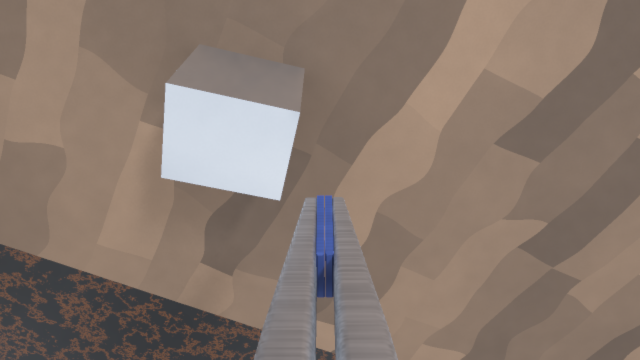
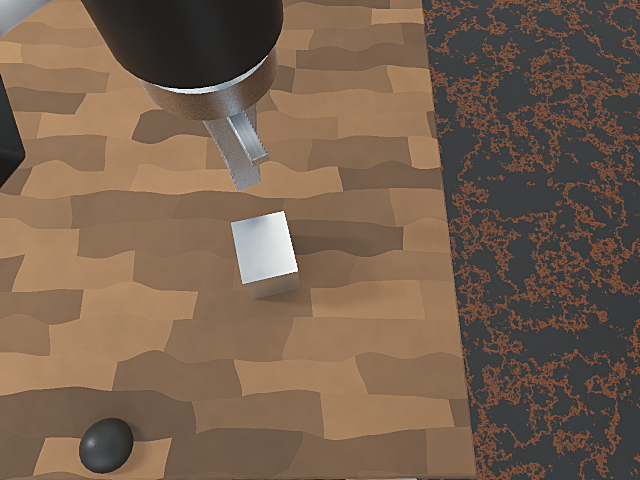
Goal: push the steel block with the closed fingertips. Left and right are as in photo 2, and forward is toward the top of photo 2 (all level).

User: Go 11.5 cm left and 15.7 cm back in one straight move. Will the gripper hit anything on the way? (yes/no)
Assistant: no
